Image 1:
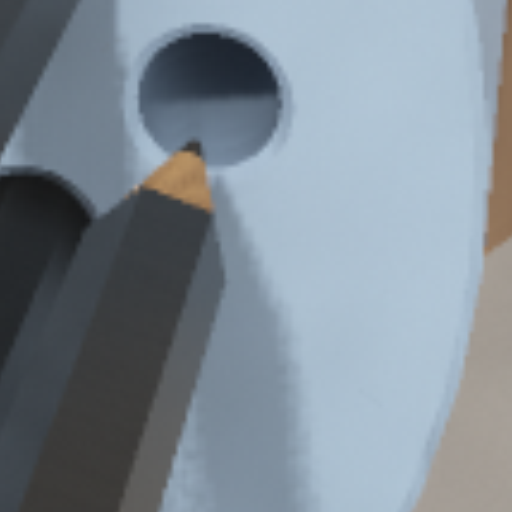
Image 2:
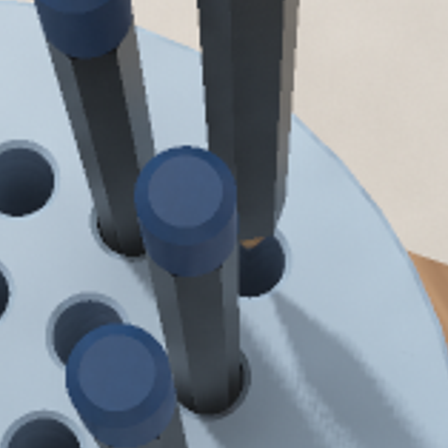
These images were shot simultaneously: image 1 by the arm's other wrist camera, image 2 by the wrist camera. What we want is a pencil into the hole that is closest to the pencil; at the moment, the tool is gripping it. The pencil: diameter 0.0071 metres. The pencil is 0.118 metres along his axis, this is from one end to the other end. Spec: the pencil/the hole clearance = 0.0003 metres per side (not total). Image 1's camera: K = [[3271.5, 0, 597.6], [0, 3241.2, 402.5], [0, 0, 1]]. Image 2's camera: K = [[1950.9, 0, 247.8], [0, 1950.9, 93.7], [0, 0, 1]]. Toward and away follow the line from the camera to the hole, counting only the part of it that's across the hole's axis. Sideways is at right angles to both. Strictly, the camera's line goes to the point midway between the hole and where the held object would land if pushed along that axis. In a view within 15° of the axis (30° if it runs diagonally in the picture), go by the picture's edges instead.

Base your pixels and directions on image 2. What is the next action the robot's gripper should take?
It's lined up and straight, so push it straight in.
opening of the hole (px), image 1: (208, 105)
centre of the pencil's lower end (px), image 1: (194, 145)
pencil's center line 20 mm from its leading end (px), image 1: (145, 285)
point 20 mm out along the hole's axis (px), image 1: (163, 235)
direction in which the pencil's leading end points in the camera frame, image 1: [0.00, -0.40, 0.91]
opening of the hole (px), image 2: (249, 260)
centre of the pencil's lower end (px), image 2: (249, 246)
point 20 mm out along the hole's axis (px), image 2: (249, 213)
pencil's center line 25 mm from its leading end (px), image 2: (249, 182)
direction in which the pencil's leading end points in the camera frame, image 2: [0.00, 0.31, 0.95]
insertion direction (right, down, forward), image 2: [0.00, 0.31, 0.95]
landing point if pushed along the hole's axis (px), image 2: (249, 260)
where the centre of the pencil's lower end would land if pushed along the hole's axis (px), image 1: (207, 106)
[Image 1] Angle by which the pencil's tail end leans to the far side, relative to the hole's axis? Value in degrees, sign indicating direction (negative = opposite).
0
